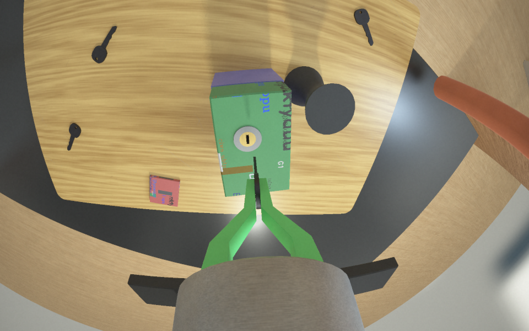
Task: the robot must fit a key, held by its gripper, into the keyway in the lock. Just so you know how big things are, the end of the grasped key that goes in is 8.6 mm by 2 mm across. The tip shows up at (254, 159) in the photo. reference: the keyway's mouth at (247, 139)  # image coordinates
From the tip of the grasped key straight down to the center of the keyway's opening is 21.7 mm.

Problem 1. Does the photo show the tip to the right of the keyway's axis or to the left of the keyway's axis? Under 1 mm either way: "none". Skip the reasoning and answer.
right
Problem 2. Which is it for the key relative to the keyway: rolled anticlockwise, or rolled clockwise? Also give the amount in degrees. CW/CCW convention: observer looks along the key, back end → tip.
Unclear from this view: somewhere between 20° clockwise and 7° anticlockwise. I'd look again from closer, or from another side.
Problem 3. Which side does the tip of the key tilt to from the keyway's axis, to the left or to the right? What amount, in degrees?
right, 3°
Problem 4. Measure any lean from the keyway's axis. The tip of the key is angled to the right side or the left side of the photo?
It is angled to the right side.
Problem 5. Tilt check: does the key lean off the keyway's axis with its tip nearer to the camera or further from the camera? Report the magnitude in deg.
further, 4°
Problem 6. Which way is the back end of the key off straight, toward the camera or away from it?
Toward the camera, by 4°.
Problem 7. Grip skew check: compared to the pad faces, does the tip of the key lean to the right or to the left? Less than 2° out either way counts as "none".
none
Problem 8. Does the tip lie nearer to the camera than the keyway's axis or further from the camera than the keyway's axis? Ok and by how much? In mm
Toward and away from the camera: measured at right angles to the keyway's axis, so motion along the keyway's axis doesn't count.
further, 8 mm
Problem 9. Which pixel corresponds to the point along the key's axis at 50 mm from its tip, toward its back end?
(257, 197)
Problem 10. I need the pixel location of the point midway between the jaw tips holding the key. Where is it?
(257, 185)
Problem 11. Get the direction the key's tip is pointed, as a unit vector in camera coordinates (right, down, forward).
[-0.08, -0.50, 0.86]
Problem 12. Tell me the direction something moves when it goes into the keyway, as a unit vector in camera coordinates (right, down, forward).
[-0.14, -0.55, 0.83]
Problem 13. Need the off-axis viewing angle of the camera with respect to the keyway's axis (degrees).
27°
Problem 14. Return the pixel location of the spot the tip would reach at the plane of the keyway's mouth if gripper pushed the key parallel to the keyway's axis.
(252, 146)
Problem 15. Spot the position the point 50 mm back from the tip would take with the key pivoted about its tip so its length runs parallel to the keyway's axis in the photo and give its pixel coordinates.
(262, 200)
